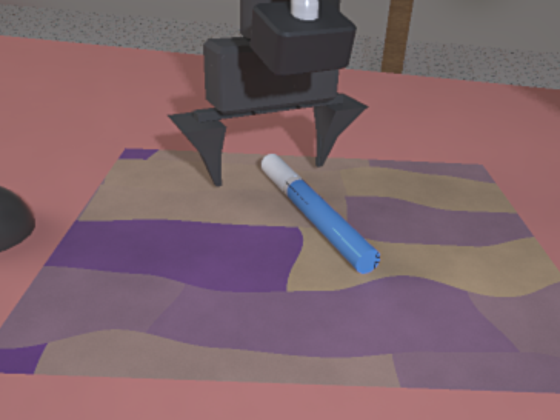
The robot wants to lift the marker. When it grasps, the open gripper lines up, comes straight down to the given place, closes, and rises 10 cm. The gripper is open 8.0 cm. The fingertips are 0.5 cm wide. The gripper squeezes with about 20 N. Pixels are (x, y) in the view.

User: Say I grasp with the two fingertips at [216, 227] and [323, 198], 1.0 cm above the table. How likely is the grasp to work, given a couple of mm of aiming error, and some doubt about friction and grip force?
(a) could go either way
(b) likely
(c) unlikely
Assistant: a
